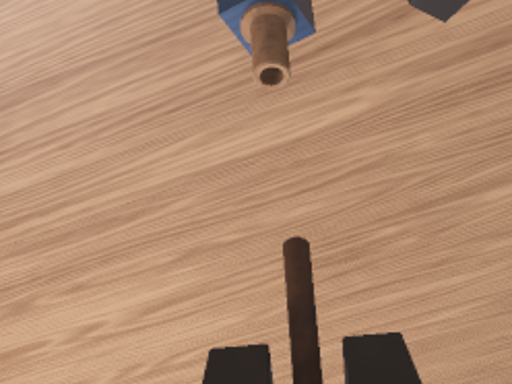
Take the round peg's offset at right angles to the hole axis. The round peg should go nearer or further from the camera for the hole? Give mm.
Further, 4.8 mm.

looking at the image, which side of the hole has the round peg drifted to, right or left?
right

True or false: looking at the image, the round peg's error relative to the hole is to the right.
True

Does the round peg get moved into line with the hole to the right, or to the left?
left
